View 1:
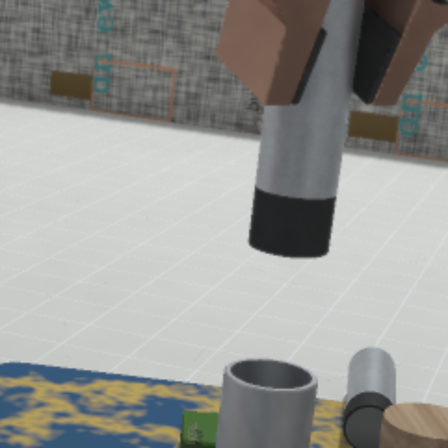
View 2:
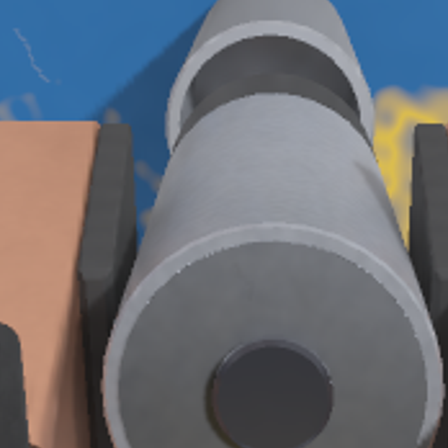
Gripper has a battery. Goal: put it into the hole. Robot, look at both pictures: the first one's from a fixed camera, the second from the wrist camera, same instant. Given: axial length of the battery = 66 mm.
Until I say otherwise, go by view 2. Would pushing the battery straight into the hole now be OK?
Yes. It's lined up and straight, so guide it straight in.
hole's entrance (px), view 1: (271, 373)
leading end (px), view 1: (288, 248)
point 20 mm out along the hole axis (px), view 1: (281, 292)
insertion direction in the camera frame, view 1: [-0.09, 0.94, 0.32]
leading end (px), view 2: (272, 175)
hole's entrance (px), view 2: (270, 126)
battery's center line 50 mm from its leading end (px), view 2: (272, 319)
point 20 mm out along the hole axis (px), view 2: (269, 156)
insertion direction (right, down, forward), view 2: [0.00, -0.23, 0.97]
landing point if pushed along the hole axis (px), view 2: (274, 126)
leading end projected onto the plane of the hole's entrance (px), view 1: (272, 373)
